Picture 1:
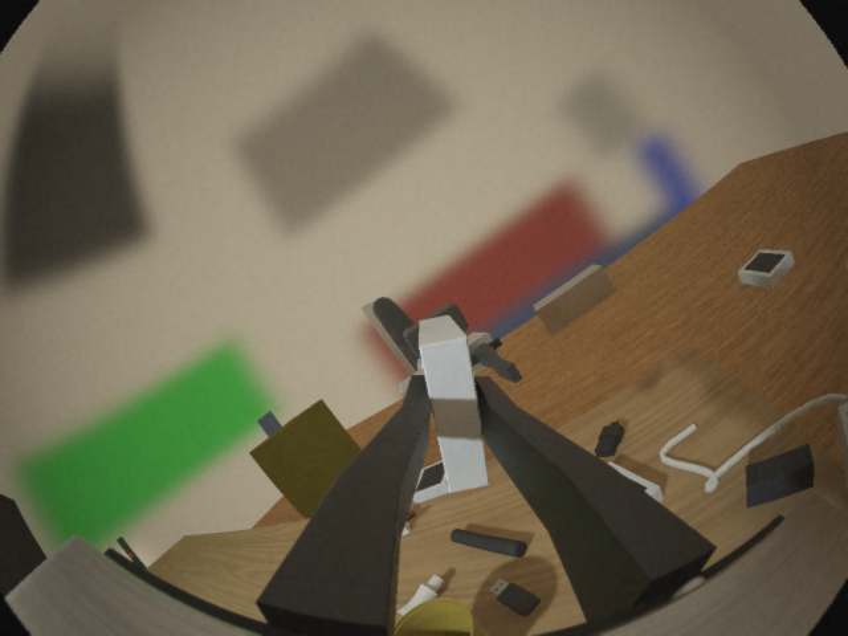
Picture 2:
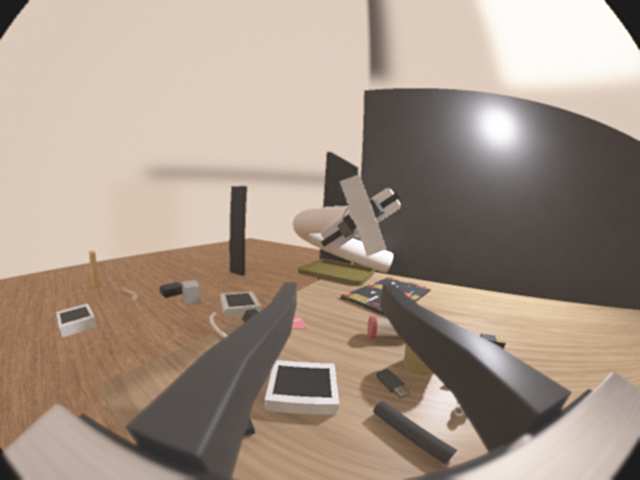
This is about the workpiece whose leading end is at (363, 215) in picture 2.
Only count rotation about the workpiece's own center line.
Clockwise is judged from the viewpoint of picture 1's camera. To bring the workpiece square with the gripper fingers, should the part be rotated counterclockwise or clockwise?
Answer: clockwise

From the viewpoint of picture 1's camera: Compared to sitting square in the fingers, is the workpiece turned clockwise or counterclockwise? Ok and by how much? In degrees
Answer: counterclockwise, 13°

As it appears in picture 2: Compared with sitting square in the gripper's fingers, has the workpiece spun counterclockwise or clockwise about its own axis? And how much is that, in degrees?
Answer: clockwise, 13°

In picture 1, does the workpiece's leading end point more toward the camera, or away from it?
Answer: away

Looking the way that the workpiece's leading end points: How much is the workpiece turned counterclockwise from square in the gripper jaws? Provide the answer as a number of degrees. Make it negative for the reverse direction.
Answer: +13
